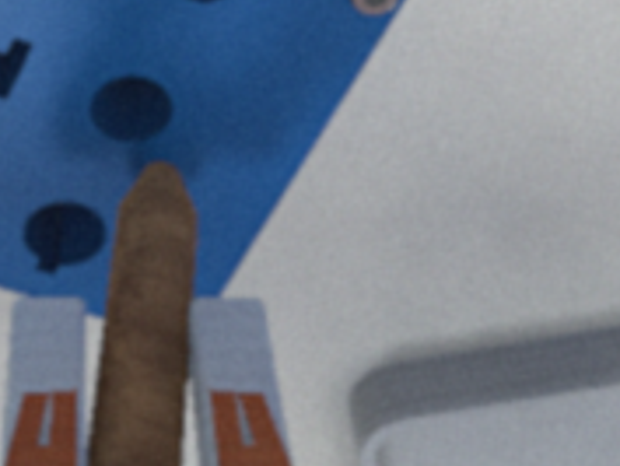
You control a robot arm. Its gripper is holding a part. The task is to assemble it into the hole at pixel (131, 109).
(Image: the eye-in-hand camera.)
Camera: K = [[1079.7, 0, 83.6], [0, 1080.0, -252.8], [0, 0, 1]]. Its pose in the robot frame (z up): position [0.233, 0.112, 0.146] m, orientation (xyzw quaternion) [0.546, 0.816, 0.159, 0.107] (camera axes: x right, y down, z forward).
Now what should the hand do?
Swing the part's back end 9° right and 13° to the near side, pivoting on its tip. Move the part 4 mm left and 11 mm to the near side. Then slide it straight in.
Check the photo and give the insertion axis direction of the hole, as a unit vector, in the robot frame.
[0.00, 0.00, -1.00]
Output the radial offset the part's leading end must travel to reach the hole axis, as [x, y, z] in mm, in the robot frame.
[-8.2, -8.5, 0.0]
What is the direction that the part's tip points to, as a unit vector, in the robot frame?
[-0.27, 0.05, -0.96]
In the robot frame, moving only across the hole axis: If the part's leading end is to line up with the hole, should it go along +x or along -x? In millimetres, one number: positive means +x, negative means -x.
-8
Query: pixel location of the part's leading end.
(162, 171)
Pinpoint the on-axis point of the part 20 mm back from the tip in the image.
(149, 305)
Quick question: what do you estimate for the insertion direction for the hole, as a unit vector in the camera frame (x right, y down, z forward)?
[0.00, -0.38, 0.93]
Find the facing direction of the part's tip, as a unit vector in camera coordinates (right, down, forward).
[0.14, -0.58, 0.80]
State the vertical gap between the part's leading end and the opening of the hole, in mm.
1
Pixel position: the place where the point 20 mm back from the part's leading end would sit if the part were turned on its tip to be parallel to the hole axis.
(172, 284)
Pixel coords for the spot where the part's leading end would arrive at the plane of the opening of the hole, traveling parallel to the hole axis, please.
(161, 167)
